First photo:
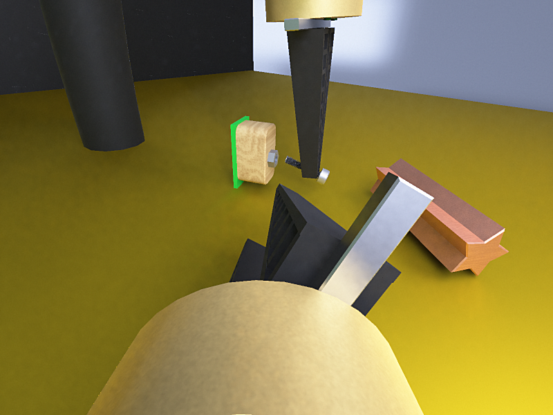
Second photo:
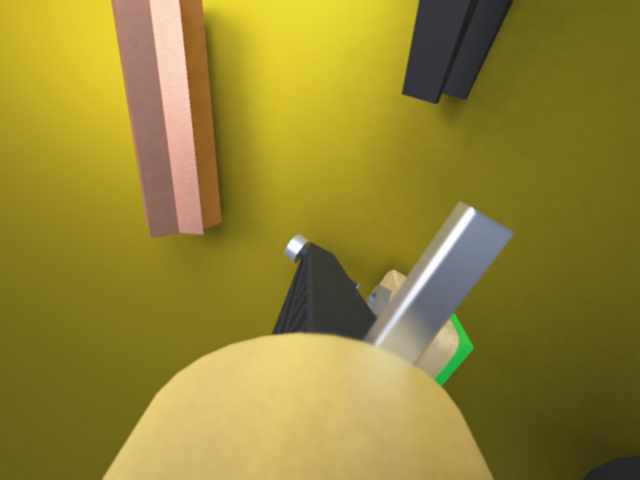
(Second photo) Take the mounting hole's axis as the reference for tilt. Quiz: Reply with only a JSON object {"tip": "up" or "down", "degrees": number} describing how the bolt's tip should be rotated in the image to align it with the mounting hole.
{"tip": "up", "degrees": 6.1}
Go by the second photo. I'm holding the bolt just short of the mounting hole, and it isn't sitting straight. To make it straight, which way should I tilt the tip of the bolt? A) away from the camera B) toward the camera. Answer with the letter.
A
